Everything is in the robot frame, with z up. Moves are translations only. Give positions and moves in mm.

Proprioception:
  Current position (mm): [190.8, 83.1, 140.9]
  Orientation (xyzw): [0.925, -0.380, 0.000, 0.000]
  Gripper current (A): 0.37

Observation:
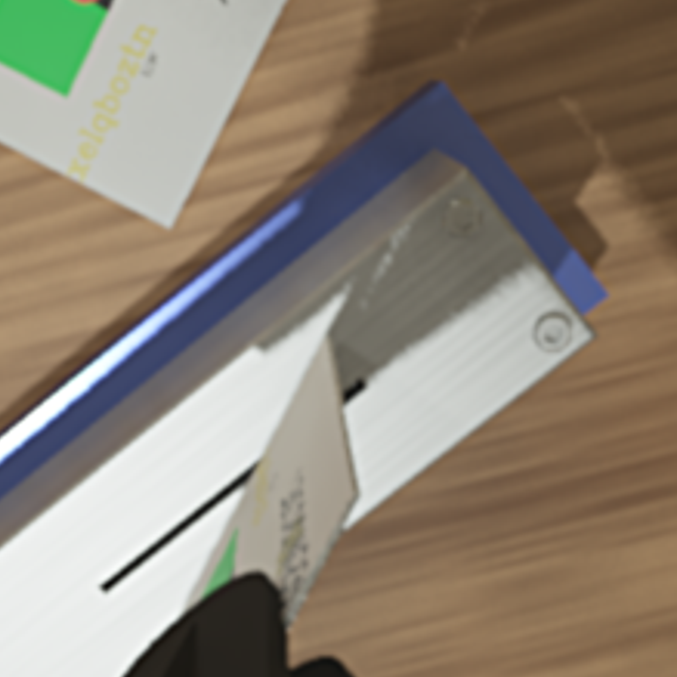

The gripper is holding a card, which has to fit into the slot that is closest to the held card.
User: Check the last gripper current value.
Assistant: 0.37 A
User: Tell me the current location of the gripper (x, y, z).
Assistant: [190.8, 83.1, 140.9]
